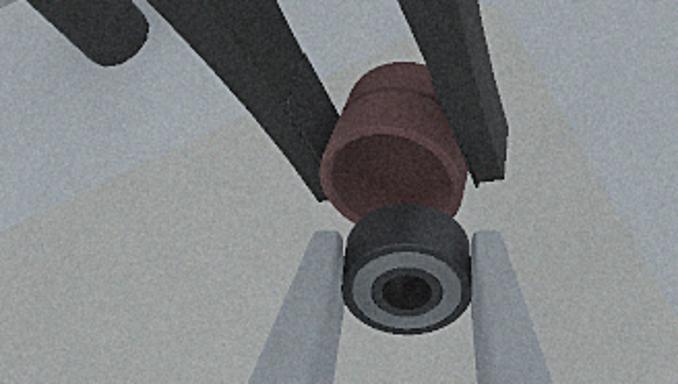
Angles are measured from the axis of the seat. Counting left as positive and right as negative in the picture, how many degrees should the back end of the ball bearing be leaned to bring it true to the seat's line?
9°
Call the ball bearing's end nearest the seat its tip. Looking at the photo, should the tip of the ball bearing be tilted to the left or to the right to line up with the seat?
To the right.
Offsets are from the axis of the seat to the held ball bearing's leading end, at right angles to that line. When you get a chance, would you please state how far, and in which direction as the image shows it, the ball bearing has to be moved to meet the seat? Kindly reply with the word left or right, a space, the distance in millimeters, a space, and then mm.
left 6.7 mm
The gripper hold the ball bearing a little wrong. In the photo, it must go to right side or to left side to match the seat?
Left side
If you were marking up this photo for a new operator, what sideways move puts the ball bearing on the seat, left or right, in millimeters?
Left, 6.7 mm
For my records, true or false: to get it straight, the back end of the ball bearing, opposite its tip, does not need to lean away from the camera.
False
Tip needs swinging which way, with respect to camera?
Toward the camera.
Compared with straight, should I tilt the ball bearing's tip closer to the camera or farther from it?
Closer to the camera.
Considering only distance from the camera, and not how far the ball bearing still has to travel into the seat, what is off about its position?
It is too far from the camera
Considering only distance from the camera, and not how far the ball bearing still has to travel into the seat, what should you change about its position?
Move it closer to the camera
